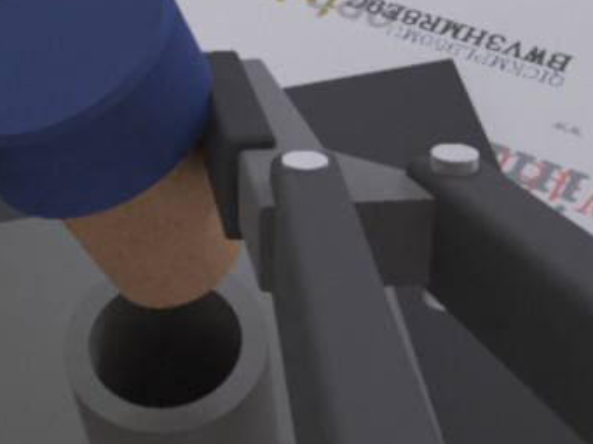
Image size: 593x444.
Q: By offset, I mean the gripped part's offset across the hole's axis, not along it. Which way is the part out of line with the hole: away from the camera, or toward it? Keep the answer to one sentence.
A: It is out of line away from the camera.
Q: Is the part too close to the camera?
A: No.
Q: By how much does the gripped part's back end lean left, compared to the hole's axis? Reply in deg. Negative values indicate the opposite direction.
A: 14
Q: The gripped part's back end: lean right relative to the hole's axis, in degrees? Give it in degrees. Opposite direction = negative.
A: -14
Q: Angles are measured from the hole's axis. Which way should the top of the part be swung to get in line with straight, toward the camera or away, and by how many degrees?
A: Toward the camera, 2°
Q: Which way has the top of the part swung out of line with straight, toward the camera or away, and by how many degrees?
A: Away from the camera, 2°
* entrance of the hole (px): [164, 340]
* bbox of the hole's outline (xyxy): [88, 278, 242, 408]
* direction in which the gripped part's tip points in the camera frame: [0.41, 0.65, 0.64]
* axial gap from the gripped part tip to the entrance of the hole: 18.1 mm
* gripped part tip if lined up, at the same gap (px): [149, 267]
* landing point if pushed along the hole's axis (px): [188, 321]
